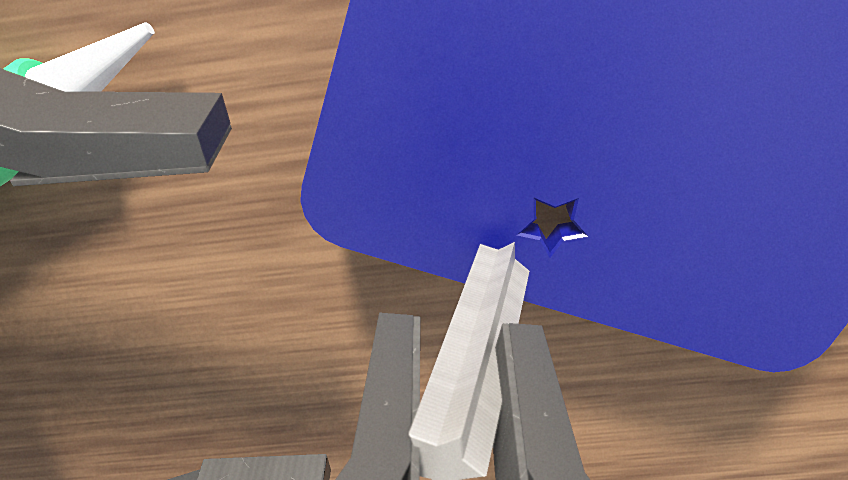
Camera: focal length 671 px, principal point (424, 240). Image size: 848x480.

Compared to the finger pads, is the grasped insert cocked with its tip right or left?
right
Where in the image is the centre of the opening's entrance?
(553, 225)
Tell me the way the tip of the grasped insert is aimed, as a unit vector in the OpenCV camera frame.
[0.24, -0.43, 0.87]
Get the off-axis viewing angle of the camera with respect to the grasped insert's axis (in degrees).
28 degrees
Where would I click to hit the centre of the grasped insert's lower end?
(500, 263)
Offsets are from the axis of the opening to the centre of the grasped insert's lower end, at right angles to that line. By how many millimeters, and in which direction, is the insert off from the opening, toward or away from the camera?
2.8 mm away from the camera
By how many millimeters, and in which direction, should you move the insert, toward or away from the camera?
2.8 mm toward the camera
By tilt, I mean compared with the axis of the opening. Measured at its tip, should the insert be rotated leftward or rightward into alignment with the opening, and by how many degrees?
Leftward, 11°
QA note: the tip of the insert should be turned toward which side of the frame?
Left
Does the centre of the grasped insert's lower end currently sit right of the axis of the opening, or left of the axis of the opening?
left
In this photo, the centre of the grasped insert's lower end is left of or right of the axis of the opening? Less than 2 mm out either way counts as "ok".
left
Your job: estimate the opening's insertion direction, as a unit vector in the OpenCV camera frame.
[0.03, -0.47, 0.88]
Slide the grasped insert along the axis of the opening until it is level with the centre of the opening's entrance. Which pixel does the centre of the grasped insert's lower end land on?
(498, 251)
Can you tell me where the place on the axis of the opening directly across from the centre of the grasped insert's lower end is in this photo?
(556, 237)
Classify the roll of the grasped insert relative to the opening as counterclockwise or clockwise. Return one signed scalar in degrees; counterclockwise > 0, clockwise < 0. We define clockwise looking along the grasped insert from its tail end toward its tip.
11
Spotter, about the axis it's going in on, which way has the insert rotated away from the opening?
Counterclockwise
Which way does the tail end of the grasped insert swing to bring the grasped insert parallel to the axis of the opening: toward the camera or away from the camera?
away
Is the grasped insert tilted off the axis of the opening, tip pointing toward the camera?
no
